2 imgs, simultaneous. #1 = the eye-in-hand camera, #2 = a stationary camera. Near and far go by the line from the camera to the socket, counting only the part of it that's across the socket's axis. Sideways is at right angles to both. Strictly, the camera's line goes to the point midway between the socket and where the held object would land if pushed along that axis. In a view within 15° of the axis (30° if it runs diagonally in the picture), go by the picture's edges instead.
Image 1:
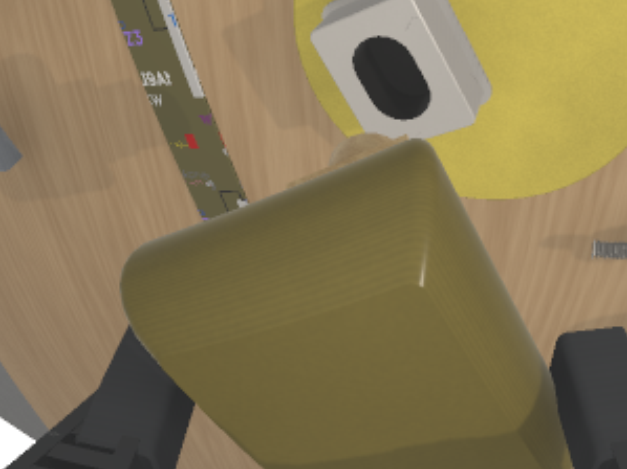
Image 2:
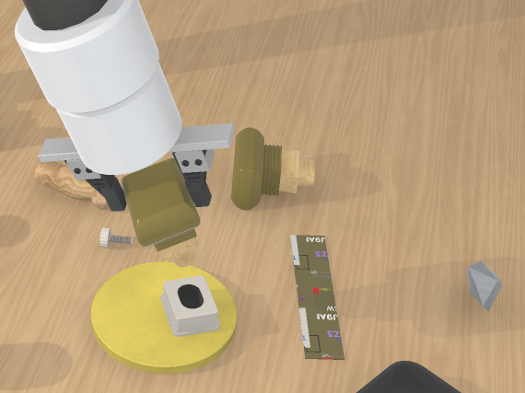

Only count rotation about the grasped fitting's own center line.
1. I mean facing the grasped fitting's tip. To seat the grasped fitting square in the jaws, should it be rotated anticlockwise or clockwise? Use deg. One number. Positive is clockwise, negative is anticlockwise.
-26
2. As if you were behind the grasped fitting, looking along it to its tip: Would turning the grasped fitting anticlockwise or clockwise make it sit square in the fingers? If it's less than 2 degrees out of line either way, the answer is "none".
Clockwise
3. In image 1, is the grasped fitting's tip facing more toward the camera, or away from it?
Away
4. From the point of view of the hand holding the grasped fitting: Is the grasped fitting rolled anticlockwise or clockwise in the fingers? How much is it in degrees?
Anticlockwise, 26 degrees
